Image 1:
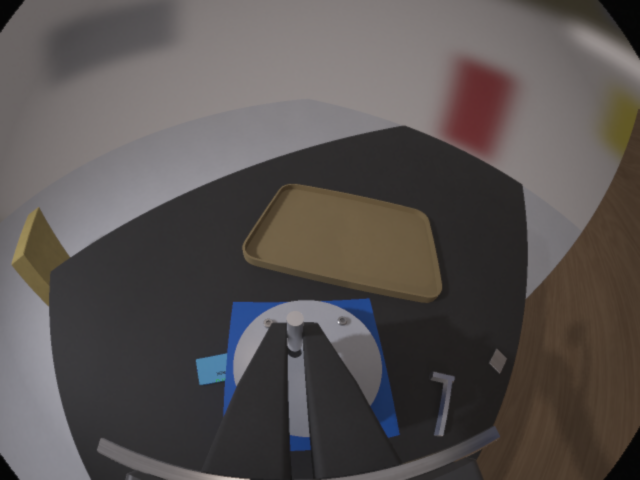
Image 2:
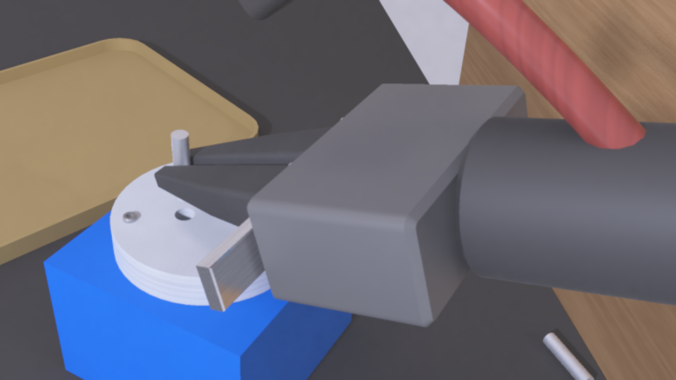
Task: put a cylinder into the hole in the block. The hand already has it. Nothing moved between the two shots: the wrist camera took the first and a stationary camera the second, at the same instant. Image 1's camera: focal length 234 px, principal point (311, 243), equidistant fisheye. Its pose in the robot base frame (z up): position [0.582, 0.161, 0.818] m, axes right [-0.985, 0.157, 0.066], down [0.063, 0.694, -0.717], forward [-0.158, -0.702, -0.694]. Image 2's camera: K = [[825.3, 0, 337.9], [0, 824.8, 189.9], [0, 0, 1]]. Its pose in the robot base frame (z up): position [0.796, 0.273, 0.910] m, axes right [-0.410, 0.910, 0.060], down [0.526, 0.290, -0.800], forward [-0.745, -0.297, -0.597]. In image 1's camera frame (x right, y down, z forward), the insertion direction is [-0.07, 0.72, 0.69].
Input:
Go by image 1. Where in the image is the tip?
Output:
(295, 345)

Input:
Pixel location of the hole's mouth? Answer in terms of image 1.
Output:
(294, 350)

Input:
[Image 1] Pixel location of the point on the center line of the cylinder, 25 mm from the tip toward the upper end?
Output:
(295, 323)

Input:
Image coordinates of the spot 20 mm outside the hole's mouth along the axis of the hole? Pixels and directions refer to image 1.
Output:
(295, 336)

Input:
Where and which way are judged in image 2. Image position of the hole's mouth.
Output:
(184, 214)

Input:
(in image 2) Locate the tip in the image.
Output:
(184, 196)

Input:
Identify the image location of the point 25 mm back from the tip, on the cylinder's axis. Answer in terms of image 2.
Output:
(180, 144)

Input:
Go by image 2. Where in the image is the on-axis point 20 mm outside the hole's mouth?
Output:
(182, 174)

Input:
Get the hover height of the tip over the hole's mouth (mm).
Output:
9 mm

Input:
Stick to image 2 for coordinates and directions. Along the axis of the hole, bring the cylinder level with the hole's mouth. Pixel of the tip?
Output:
(185, 214)

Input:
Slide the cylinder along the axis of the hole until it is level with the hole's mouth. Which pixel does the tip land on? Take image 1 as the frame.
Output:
(294, 351)

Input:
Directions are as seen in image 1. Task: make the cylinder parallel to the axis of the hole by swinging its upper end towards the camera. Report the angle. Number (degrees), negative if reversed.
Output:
0.1
